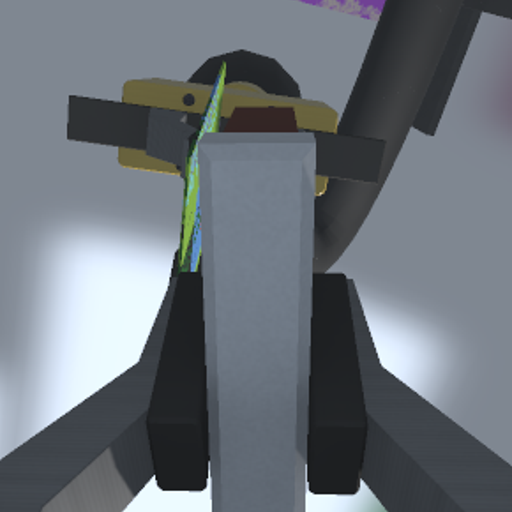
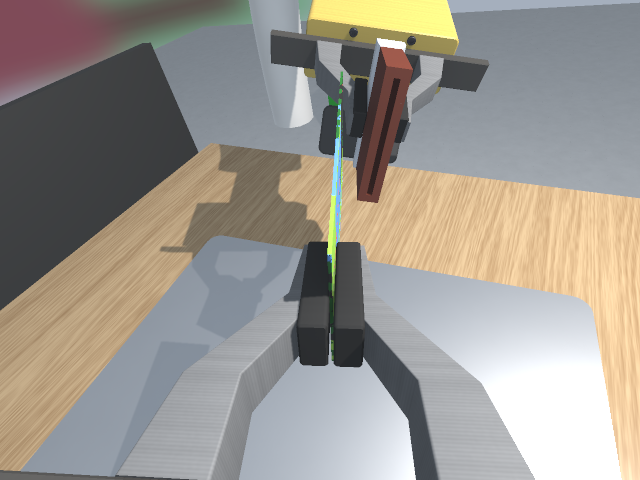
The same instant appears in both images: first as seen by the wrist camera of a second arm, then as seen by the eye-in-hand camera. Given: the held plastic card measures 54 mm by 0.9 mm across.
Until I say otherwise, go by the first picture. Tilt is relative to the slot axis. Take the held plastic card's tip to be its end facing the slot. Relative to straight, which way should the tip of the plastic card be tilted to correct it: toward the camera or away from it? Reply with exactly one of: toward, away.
toward
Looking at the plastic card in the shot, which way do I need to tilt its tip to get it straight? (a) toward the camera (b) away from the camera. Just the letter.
a
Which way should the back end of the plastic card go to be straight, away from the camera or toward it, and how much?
Away from the camera, 8.7 degrees.
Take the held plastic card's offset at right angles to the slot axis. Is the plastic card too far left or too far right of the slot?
left
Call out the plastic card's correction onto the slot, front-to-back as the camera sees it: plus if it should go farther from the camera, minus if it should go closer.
-9.1 mm
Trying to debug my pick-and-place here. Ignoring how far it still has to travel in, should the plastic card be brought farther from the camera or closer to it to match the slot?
Closer
